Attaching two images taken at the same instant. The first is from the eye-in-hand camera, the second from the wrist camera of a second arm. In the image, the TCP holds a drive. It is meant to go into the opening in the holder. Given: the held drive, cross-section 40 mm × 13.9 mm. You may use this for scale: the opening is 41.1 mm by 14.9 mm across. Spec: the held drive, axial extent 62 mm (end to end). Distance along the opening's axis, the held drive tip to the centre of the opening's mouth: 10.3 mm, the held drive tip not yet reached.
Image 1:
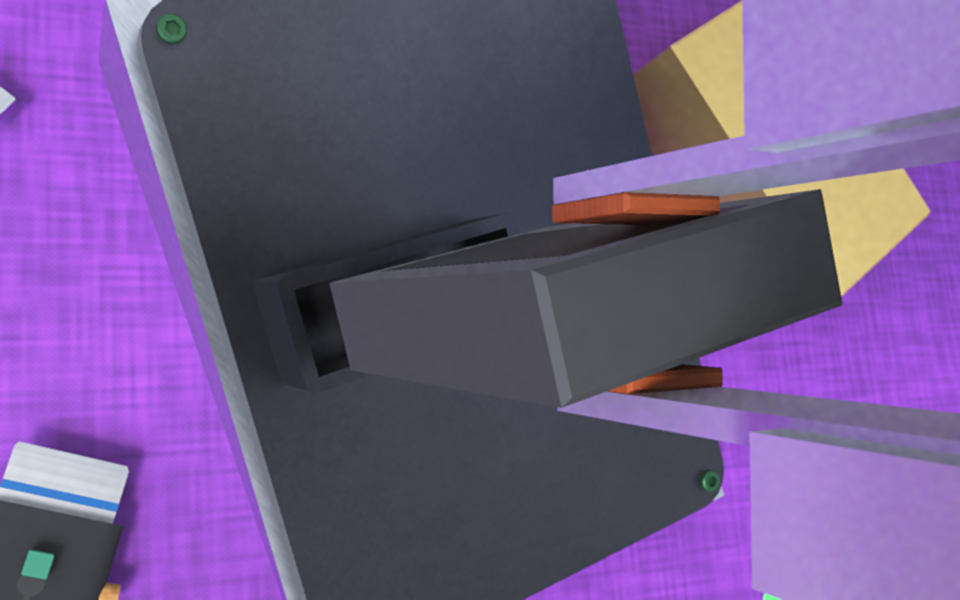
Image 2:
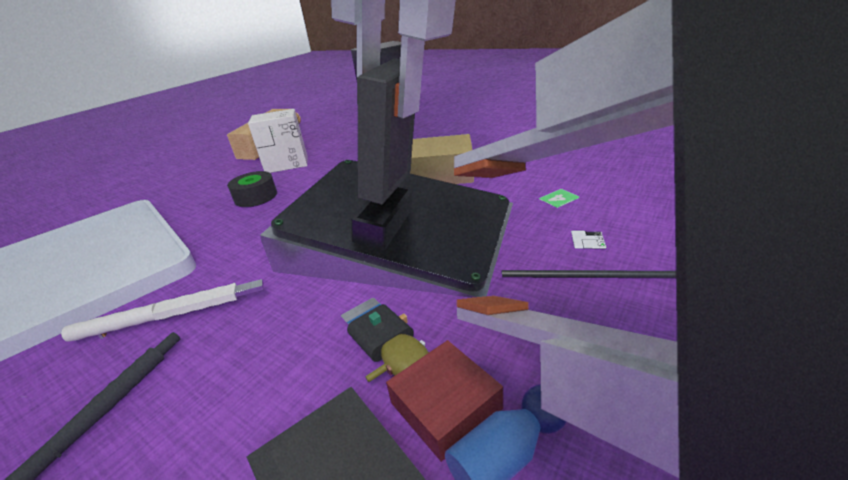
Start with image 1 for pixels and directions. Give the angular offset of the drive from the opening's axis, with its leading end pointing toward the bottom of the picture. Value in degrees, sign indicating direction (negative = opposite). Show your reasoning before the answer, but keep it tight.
Leading end at [451, 294]
50 mm back along its center line: [637, 290]
If it were straight, that would be at [637, 290]
The difference has a component of 0.0 px toward the top of the picture
At about 8.55 px/mm, that's 0.0 / 8.55 = 0.0 mm
Its rear end leans asin(0.0 / 50) = 0° that way
=> 0
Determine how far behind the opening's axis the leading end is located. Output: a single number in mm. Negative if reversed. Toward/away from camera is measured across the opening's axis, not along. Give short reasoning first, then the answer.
Image 1: leading end at [451, 294], opening at [417, 298]
Image 2: leading end at [385, 185], opening at [384, 202]
Let g be the gap along the axis, d the offset away from image 1's camera, and s the offset downward in image 1
s ≈ -0.5 mm
In image 1 it looks 5.6 mm out along the axis: 0.4 g + 0.92 d = 5.6
In image 2 it looks 9.6 mm out along the axis: 0.85 g + 0.42 d - 0.31 s = 9.6
Solving: g = 10.3 mm, d = 1.6 mm
=> 1.6
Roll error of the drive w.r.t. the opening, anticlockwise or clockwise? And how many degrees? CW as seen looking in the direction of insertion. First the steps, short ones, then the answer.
Across its leading end, its midline runs from [443, 258] to [459, 330]
Matched to the opening, that would run from [441, 259] to [460, 330]
So it's rolled about 2° clockwise
=> 2 deg clockwise
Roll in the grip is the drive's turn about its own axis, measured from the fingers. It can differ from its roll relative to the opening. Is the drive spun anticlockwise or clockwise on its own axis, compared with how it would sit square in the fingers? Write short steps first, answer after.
Across its leading end, its midline runs from [443, 258] to [459, 330]
Square in the fingers, that would run from [450, 257] to [452, 331]
So it's rolled about 13° anticlockwise
=> anticlockwise
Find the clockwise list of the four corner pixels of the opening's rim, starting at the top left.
[293, 290], [506, 227], [526, 306], [318, 377]
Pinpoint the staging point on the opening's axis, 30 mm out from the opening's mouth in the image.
[500, 297]
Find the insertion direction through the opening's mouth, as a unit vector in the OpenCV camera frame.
[-0.46, 0.00, 0.89]
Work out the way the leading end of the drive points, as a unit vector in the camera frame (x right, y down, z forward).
[-0.46, 0.00, 0.89]
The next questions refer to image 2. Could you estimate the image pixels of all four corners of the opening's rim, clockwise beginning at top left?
[385, 184], [408, 189], [382, 224], [356, 217]
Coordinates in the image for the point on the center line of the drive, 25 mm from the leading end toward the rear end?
[387, 143]
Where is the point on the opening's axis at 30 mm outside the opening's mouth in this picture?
[386, 153]
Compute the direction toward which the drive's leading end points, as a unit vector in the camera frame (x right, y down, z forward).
[-0.09, 0.80, 0.59]
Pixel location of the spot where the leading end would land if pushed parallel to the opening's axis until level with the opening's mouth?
[385, 201]
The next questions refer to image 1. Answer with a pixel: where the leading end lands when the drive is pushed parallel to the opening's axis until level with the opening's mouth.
[425, 295]
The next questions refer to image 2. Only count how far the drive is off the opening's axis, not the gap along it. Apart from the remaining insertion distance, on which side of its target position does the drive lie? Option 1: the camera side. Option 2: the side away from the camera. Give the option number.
2
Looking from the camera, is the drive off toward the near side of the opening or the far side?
Far side
